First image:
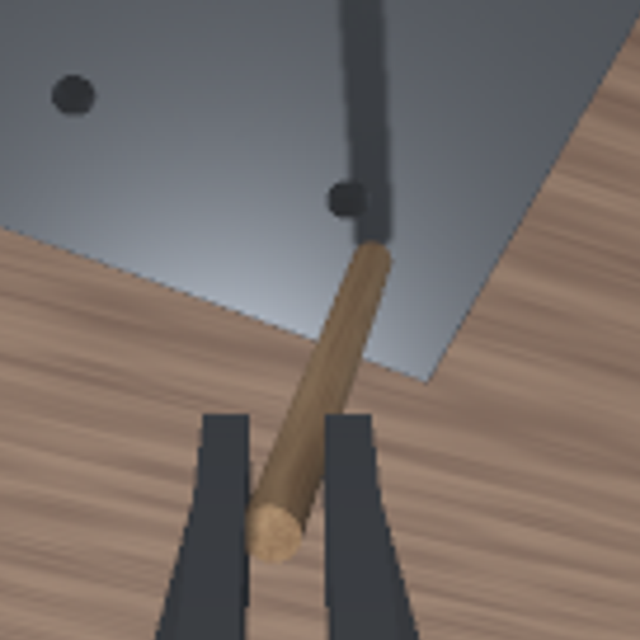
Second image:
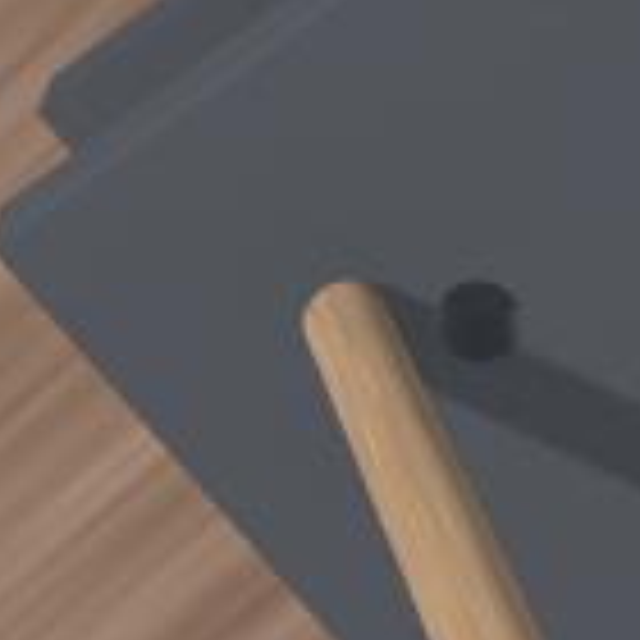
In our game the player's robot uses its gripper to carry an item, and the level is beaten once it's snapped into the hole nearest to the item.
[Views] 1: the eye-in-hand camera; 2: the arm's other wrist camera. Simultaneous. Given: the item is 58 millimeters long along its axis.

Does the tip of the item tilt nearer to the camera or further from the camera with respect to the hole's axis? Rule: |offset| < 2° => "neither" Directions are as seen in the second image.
Further

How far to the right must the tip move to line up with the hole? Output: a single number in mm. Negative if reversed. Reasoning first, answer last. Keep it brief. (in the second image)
Tip at [345, 322], hole at [479, 322]
Gap along the axis ≈ 2.0 mm
Pushed straight in, it lands at [348, 303]
Its miss has a component of 131.6 px to the left
Scale that way ≈ 20.93 px/mm
Offset = 131.6 / 20.93 = 6.3 mm
So: 6.3
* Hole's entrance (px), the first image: [347, 200]
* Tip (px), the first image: [371, 261]
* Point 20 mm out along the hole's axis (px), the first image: [355, 301]
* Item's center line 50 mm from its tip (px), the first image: [290, 479]
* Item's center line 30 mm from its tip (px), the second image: [477, 621]
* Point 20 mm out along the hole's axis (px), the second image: [462, 529]
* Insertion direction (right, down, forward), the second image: [0.00, -0.62, 0.78]
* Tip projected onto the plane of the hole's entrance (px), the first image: [370, 252]
